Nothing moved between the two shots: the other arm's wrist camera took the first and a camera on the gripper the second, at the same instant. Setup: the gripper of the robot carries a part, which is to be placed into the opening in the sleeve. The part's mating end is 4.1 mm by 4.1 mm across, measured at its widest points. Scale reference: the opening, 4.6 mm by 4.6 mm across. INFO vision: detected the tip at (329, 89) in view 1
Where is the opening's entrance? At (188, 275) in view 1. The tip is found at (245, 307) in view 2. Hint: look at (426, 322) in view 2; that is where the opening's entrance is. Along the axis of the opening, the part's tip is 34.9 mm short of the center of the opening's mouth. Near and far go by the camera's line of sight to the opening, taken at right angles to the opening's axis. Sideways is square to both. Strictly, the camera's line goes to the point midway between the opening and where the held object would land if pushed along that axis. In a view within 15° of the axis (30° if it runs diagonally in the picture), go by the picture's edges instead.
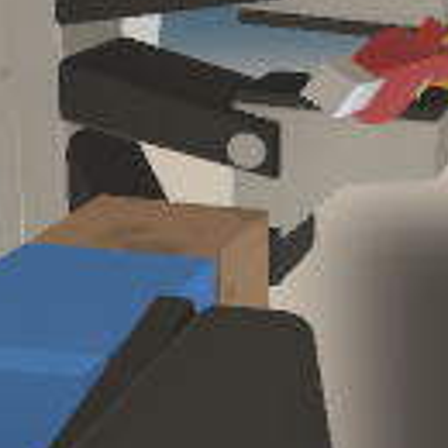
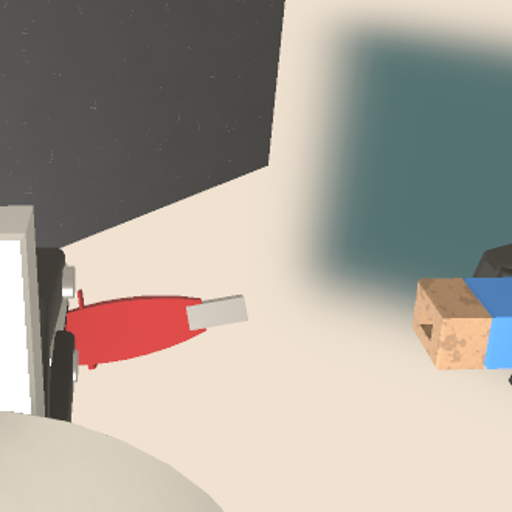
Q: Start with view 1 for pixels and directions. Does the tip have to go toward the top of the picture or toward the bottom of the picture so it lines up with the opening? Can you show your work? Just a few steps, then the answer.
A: Tip at (329, 89), opening at (188, 275)
Gap along the axis ≈ 34.9 mm
Pushed straight in, it lands at (170, 205)
Its miss has a component of 66.3 px toward the top of the picture
Scale that way ≈ 14.66 px/mm
Offset = 66.3 / 14.66 = 4.5 mm
Answer: Down
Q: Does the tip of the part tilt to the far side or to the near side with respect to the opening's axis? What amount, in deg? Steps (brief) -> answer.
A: Tip at (329, 89)
50 mm back along its center line: (435, 64)
If it were straight, that would be at (444, 5)
The difference has a component of 44.5 px to the far side
At about 6.95 px/mm, that's 44.5 / 6.95 = 6.4 mm
Its tail end leans asin(6.4 / 50) = 7° that way, so its tip points to the near side
Answer: Near side, 7°
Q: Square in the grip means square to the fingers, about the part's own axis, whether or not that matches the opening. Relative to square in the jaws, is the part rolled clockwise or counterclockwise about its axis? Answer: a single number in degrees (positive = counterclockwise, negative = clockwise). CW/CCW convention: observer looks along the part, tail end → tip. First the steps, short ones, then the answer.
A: Across its tip, its midline runs from (312, 76) to (347, 101)
Square in the fingers, that would run from (308, 87) to (350, 91)
So it's rolled about 31° counterclockwise
Answer: 31
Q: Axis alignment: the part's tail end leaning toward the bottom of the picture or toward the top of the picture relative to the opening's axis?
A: Down
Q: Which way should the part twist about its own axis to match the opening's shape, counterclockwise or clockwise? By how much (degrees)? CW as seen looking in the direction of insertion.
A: Clockwise, 31°
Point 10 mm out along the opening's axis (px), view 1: (243, 227)
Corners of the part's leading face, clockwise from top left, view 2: (242, 294), (243, 296), (248, 320), (246, 317)
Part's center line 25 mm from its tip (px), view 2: (111, 329)
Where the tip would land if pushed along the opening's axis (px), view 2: (432, 303)
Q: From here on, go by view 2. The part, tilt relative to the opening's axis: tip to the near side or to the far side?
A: Near side
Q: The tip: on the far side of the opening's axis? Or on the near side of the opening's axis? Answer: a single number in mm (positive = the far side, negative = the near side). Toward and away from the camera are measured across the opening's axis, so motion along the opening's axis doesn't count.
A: -4.2
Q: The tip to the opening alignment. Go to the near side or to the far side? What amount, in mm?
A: Far side, 4.2 mm
